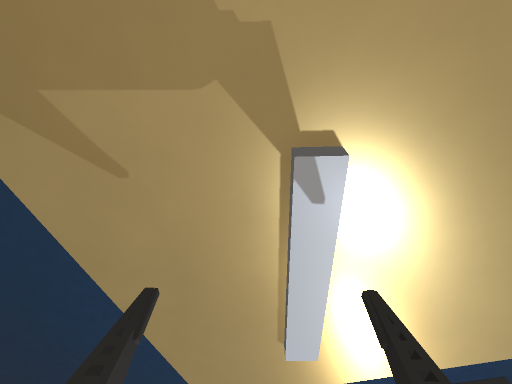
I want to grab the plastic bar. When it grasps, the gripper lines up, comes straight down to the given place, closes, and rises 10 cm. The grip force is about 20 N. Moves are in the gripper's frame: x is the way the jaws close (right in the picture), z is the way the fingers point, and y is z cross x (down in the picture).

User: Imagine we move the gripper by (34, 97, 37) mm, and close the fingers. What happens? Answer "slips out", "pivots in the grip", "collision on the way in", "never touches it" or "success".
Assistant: never touches it

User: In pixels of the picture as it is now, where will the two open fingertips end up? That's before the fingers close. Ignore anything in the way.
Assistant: (242, 337) and (366, 339)
